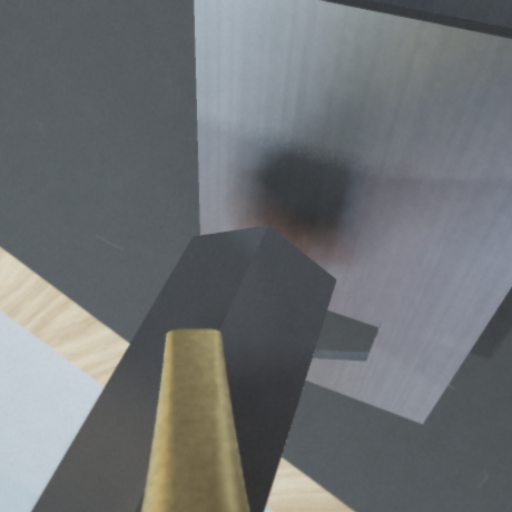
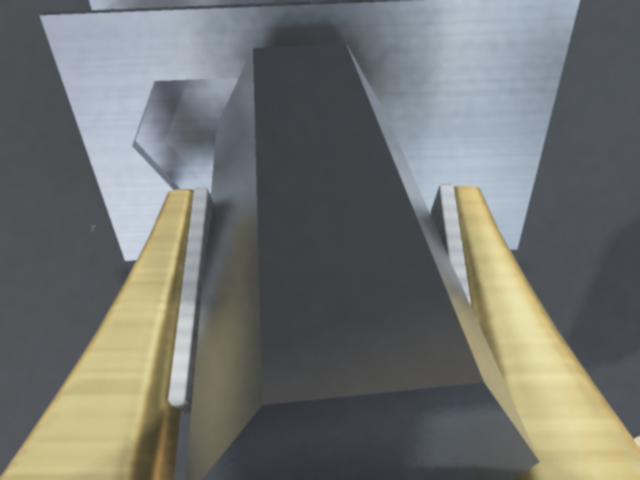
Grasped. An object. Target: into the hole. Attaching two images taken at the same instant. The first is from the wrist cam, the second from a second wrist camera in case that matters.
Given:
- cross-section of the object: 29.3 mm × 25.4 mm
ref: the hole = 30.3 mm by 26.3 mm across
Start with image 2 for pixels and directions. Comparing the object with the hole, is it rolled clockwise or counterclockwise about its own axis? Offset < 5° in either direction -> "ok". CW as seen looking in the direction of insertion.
ok

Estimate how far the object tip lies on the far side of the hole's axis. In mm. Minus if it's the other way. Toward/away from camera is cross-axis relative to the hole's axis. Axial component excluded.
-15

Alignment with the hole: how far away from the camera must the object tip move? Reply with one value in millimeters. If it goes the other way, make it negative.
15

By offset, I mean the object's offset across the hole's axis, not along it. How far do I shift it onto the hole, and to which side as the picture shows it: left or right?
16 mm to the left

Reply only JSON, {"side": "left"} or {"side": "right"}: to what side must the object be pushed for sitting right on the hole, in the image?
{"side": "left"}

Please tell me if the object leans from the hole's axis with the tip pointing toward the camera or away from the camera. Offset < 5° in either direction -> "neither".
neither

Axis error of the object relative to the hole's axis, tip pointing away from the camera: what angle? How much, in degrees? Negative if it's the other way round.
-1
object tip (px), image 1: (258, 286)
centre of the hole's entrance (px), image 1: (311, 321)
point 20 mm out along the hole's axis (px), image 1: (279, 401)
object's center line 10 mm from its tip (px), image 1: (240, 327)
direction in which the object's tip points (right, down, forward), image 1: [0.36, -0.66, 0.66]
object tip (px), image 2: (302, 119)
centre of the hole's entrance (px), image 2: (207, 143)
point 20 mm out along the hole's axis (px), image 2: (186, 198)
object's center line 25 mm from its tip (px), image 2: (317, 206)
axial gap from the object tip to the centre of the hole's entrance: 10 mm
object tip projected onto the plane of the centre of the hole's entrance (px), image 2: (304, 95)
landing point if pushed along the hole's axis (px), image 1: (277, 245)

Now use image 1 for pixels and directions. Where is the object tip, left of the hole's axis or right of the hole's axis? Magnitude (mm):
left, 12 mm

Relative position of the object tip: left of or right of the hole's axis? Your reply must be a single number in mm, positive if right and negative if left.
-12

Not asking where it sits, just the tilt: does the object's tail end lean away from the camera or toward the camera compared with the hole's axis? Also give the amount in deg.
toward, 6°

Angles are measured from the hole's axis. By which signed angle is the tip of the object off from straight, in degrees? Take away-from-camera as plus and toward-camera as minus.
+6°

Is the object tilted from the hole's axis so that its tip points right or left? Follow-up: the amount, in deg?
left, 2°

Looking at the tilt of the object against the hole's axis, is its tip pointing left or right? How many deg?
left, 2°
